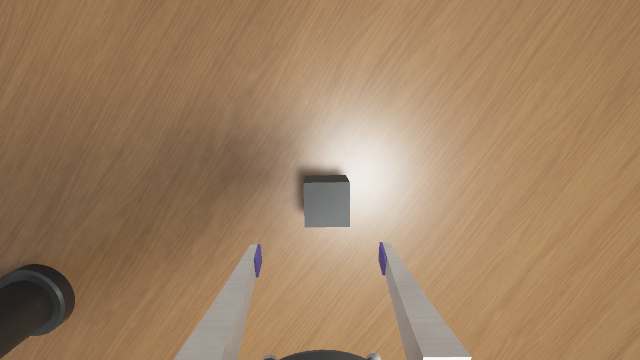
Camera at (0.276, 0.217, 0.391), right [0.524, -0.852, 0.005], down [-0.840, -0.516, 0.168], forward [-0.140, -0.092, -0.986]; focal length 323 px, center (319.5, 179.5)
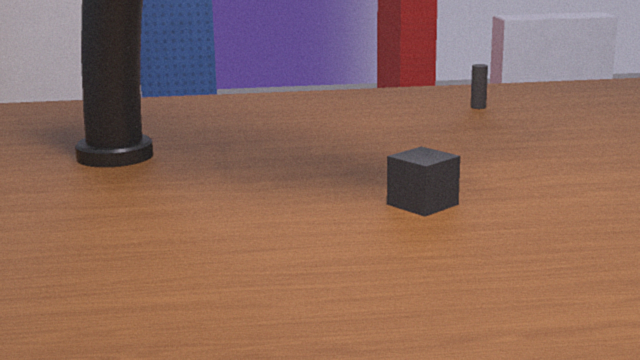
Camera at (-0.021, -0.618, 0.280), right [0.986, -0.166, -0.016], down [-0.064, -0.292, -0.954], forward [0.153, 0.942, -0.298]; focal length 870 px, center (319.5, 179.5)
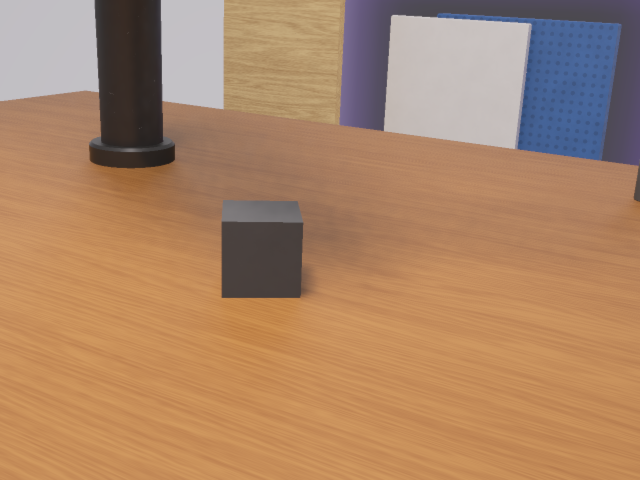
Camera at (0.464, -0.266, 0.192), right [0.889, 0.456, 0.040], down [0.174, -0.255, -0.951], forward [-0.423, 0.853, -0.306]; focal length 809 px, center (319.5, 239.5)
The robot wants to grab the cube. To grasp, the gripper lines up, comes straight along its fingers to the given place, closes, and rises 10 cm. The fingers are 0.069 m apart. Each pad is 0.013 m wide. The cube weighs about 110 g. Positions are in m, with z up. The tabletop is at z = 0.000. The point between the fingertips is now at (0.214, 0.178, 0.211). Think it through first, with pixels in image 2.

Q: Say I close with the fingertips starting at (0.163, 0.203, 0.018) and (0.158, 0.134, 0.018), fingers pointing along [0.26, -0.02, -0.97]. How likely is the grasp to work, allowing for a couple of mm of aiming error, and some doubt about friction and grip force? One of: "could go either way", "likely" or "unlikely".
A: Open fingertips: (369, 178) and (380, 200)
Their height above the table: 0.018 m
Way in: clear.
Between the pads: nothing. They close 0.008 m to the side of it.
Answer: unlikely
